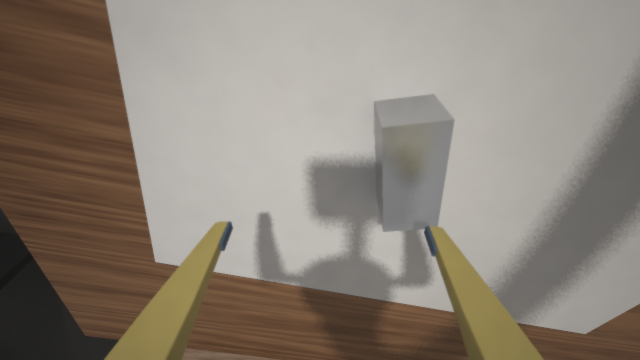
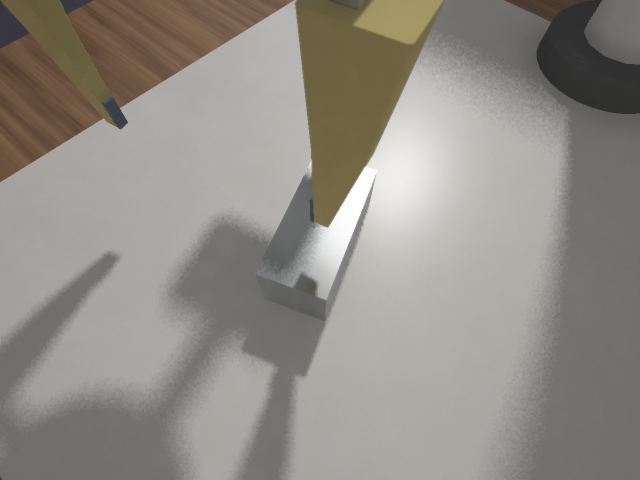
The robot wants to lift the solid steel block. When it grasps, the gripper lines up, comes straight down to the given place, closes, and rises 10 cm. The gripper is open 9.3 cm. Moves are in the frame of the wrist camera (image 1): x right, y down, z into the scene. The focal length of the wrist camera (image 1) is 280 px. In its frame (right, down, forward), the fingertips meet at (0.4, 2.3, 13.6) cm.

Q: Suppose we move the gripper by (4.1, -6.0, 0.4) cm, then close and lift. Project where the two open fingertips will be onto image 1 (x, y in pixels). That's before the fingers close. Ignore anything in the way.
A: (317, 102) and (505, 104)

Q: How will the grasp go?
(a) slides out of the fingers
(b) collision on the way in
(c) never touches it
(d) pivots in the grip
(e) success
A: a

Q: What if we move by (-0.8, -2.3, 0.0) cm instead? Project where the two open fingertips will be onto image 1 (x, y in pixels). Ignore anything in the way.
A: (217, 176) and (408, 180)

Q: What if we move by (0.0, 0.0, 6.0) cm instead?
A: (258, 211) and (392, 213)

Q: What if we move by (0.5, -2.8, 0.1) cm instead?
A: (242, 167) and (434, 170)

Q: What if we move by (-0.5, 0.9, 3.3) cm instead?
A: (241, 231) and (395, 235)

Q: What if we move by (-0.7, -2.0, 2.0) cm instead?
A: (230, 182) and (398, 185)

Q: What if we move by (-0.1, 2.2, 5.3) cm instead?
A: (255, 244) and (393, 248)

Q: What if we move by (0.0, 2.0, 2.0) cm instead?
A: (243, 254) and (411, 258)
